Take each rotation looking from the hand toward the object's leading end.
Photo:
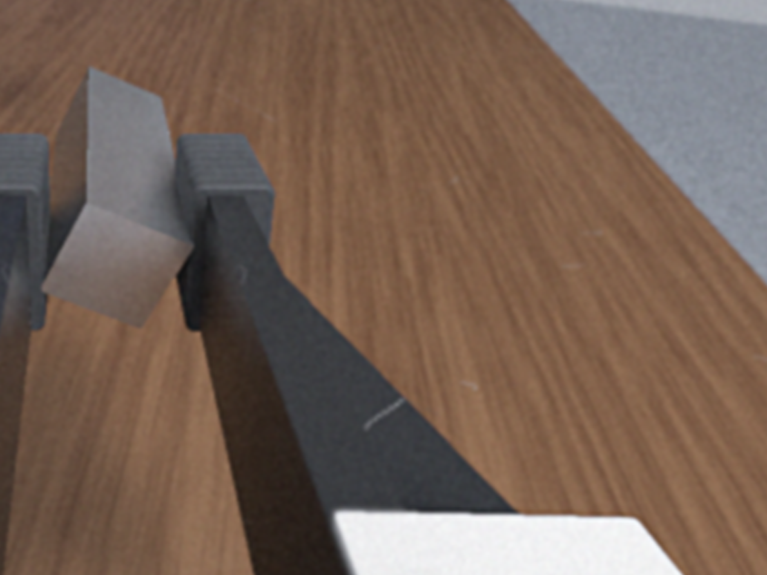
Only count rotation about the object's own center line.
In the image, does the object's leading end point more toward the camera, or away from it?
Away
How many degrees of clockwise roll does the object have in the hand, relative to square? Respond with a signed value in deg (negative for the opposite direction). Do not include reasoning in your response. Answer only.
24.9
